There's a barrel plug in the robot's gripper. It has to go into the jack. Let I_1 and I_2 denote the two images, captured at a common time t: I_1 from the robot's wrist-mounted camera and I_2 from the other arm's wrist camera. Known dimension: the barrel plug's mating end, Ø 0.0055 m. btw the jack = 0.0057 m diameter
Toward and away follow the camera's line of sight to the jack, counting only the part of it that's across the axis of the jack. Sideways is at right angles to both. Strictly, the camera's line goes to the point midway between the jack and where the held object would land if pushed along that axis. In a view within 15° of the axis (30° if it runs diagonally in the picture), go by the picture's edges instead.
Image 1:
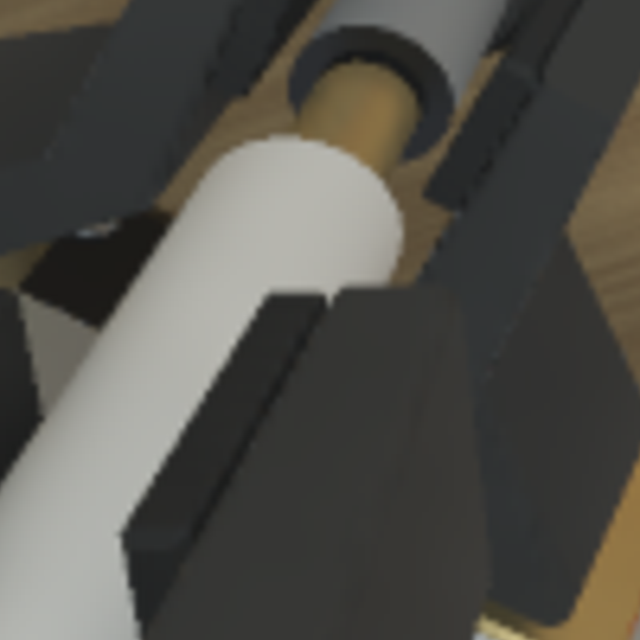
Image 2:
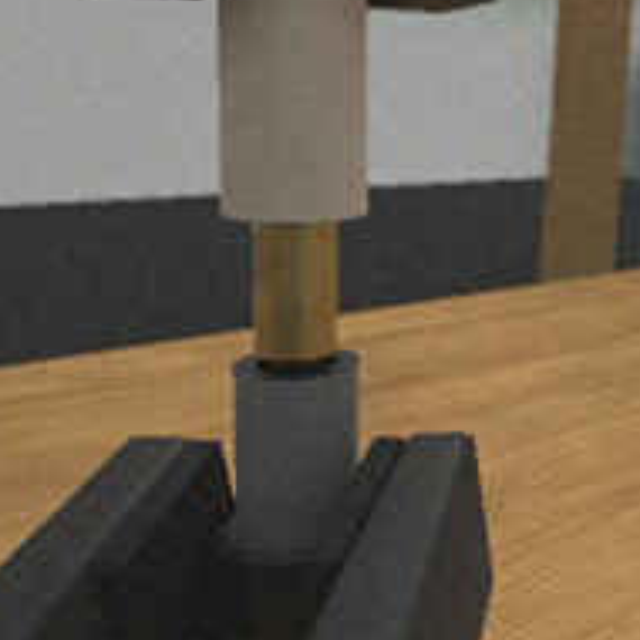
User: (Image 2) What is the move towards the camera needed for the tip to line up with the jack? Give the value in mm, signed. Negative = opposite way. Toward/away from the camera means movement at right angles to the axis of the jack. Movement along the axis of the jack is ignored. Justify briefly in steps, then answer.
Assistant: Image 2: tip at (296, 361), jack at (297, 362)
Image 1: tip at (369, 99), jack at (371, 96)
Let g be the gap along the axis, d the offset away from image 2's camera, and s the offset to the right in image 2
s ≈ 0.0 mm
In image 2 it looks 0.1 mm out along the axis: 0.96 g + 0.28 d = 0.1
In image 1 it looks 0.2 mm out along the axis: 0.59 g - 0.74 d - 0.32 s = 0.2
Solving: g = 0.1 mm, d = -0.2 mm
Answer: -0.2
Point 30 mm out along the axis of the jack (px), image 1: (134, 510)
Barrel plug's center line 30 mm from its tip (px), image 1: (135, 514)
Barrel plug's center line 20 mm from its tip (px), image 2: (294, 85)
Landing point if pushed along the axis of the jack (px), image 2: (296, 363)
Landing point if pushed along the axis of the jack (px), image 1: (370, 97)
